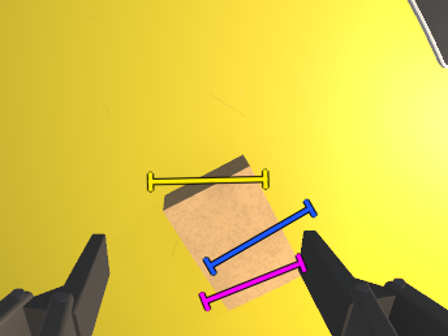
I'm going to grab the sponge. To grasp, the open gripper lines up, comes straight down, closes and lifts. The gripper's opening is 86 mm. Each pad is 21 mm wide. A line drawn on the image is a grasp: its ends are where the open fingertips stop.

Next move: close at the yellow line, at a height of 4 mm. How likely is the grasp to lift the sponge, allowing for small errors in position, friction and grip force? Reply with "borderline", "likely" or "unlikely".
unlikely
